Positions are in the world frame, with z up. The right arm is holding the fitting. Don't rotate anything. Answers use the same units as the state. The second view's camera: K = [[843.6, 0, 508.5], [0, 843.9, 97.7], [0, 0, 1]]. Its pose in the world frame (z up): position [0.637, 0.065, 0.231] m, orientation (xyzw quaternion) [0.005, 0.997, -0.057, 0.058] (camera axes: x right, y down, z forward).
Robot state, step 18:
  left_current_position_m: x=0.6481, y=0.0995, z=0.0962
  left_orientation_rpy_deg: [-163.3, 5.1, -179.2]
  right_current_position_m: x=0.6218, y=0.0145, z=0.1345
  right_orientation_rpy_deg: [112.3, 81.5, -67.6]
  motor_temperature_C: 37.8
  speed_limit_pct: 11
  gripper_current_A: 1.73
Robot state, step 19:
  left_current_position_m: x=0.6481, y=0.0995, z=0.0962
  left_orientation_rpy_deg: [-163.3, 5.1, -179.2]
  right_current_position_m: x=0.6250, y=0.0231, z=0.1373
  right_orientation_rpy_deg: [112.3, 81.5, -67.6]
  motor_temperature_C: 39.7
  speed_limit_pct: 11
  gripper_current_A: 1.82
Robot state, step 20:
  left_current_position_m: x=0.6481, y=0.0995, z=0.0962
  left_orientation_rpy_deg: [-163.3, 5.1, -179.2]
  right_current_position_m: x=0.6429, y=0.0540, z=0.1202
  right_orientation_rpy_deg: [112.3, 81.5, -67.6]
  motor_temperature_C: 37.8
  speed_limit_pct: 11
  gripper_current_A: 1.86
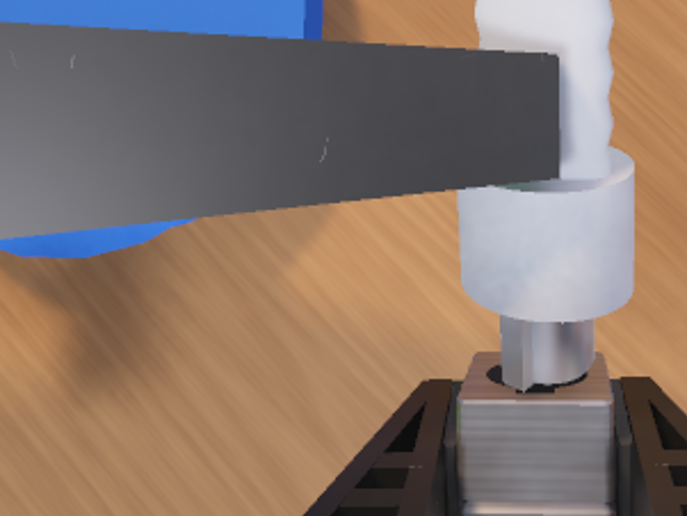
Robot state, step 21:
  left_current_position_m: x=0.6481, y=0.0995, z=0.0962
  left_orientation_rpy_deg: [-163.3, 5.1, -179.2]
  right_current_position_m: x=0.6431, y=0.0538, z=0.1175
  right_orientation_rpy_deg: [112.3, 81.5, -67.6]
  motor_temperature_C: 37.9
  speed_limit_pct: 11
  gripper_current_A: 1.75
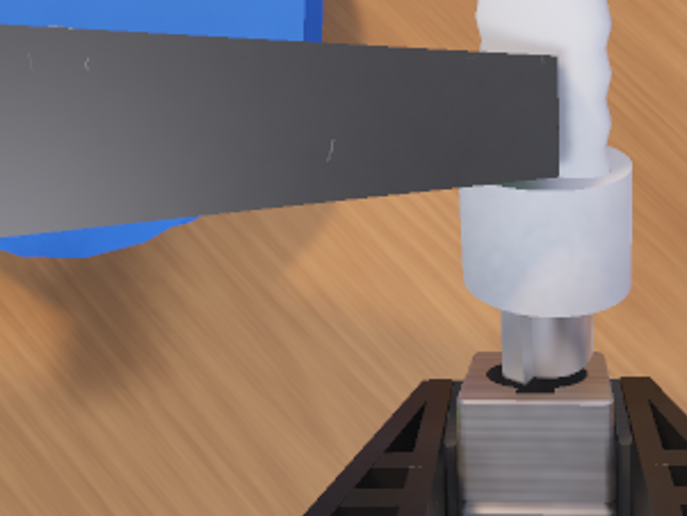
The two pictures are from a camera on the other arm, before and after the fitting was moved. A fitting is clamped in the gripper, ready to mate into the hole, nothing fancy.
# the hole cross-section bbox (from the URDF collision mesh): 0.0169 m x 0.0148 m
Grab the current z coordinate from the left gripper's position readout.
0.0962 m
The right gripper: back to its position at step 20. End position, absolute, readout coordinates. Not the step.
x=0.6429, y=0.0540, z=0.1202
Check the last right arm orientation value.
[112.3, 81.5, -67.6]
